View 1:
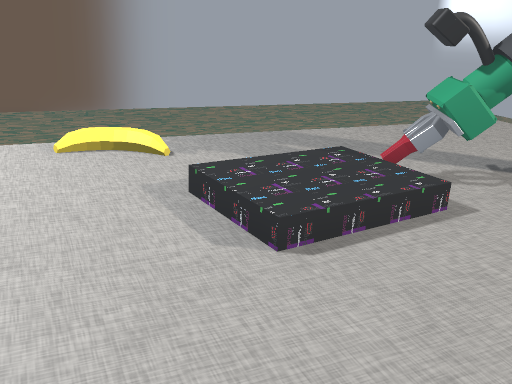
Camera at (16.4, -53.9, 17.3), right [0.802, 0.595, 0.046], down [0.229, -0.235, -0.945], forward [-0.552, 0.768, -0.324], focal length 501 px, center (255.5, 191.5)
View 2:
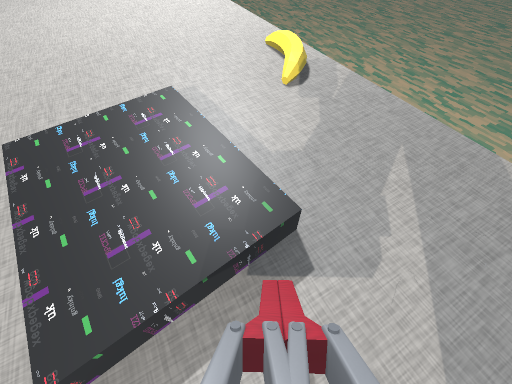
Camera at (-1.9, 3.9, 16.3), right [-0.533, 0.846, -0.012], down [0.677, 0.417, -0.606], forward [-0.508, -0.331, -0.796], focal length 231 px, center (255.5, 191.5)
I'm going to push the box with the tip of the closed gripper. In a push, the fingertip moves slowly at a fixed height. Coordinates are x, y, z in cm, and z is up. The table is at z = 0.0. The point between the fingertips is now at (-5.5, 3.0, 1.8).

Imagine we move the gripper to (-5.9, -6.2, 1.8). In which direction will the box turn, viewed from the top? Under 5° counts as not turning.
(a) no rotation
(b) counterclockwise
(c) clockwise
a
